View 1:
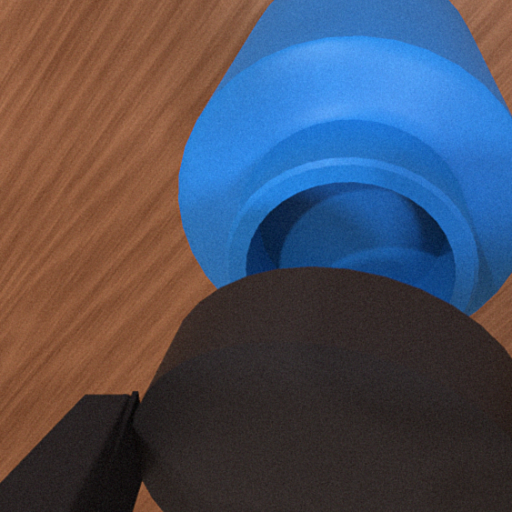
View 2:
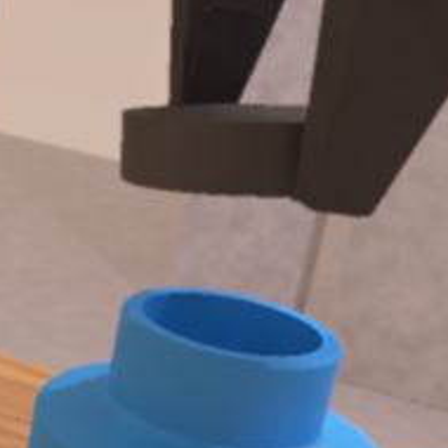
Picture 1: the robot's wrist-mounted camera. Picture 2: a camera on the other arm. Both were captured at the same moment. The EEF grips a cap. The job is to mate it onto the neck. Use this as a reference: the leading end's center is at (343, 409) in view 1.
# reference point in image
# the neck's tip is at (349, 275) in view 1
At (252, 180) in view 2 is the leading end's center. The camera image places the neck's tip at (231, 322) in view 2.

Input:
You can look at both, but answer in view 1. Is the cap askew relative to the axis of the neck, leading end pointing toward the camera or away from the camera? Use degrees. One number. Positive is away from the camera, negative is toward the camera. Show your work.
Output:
If it were straight, the cap would be seen about 44° from end-on
It's seen about 51° from end-on
Its back end leans 51 - 44 = 7° away from the camera, so its leading end points toward the camera
Final answer: -7

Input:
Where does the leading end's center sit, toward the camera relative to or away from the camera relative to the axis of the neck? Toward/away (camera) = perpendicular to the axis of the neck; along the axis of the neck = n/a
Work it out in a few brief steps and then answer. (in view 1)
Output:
View 1: leading end at (343, 409), neck at (349, 275)
View 2: leading end at (252, 180), neck at (231, 322)
Let g be the gap along the axis, d the offset away from view 1's camera, and s the offset to the right in view 1
s ≈ 0.1 mm
In view 1 it looks 15.8 mm out along the axis: 0.56 g + 0.83 d = 15.8
In view 2 it looks 23.8 mm out along the axis: 0.96 g - 0.13 d - 0.26 s = 23.8
Solving: g = 25.1 mm, d = 2.1 mm
Final answer: Away

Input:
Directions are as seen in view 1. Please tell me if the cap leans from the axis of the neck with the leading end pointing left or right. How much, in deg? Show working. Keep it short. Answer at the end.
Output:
Leading end at (343, 409)
10 mm back along its center line: (327, 483)
If it were straight, that would be at (339, 478)
The difference has a component of 11.9 px left
At about 9.34 px/mm, that's 11.9 / 9.34 = 1.3 mm
Its back end leans asin(1.3 / 10) = 7° that way, so its leading end points right
Final answer: Right, 7 degrees
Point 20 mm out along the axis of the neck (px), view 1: (344, 366)
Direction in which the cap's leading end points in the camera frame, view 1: [0.20, -0.51, 0.83]
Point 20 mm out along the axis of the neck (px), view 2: (256, 210)
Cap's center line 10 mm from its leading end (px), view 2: (256, 119)
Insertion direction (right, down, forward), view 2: [-0.14, 0.92, 0.35]
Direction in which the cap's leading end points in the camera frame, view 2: [0.00, 0.97, 0.26]
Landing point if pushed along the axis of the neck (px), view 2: (221, 321)
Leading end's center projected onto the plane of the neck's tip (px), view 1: (349, 286)
